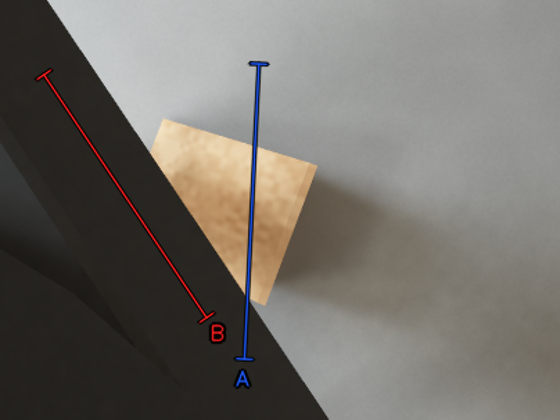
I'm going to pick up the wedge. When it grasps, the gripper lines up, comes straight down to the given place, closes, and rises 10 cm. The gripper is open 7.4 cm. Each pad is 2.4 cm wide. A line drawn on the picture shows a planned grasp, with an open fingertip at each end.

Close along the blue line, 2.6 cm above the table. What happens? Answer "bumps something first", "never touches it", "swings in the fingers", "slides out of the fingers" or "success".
success
